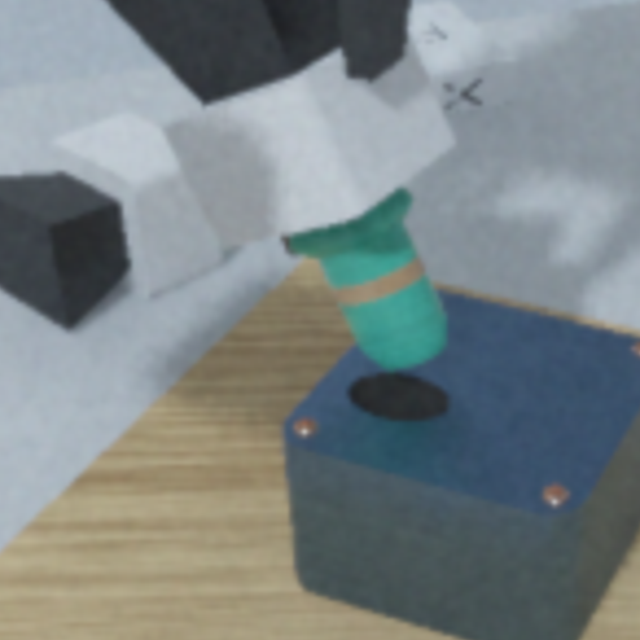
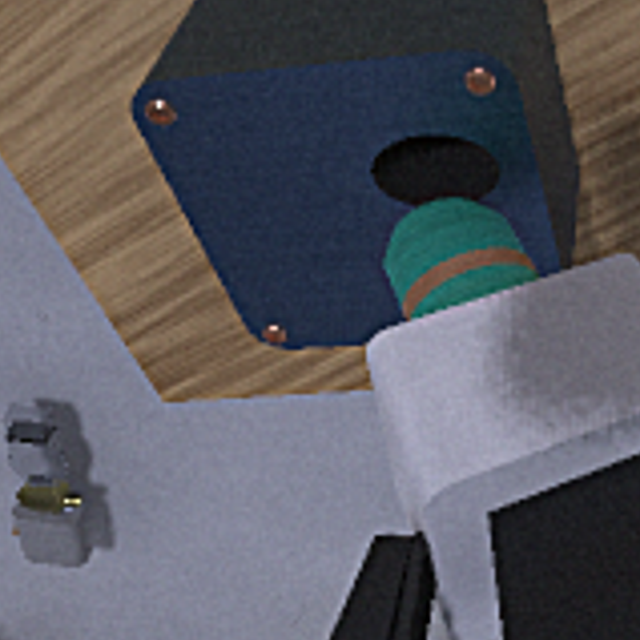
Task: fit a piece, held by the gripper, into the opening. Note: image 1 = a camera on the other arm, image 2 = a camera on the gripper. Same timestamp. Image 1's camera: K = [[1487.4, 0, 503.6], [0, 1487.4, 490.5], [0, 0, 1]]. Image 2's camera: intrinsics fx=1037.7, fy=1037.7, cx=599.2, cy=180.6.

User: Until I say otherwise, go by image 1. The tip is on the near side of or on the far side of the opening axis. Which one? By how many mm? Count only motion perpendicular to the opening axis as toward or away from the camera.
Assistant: far side, 5.8 mm

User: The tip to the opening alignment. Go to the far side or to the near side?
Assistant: near side

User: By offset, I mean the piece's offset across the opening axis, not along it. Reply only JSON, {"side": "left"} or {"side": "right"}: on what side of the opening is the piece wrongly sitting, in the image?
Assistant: {"side": "right"}

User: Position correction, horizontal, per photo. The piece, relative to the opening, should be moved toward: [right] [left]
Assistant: Left

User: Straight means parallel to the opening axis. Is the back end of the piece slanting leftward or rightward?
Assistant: It slants leftward.

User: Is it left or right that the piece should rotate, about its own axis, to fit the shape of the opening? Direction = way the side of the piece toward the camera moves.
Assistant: right

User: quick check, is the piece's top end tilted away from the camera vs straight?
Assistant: yes

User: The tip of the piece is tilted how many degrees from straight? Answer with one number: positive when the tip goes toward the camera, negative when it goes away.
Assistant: +15°
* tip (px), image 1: (413,354)
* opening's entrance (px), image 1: (398,396)
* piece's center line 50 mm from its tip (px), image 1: (304,120)
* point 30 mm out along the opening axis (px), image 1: (394,264)
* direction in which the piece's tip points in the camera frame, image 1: [0.38, 0.83, 0.40]
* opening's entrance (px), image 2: (435,172)
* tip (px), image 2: (438,227)
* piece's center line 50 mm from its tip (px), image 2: (557,463)
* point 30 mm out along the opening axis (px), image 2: (402,309)
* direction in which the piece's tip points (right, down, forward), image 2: [-0.42, -0.58, 0.70]
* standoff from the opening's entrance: 6.0 mm
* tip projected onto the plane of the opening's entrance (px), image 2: (443,202)
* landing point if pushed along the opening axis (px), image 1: (413,379)

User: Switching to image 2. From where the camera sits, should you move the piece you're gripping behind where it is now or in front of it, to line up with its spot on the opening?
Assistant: In front
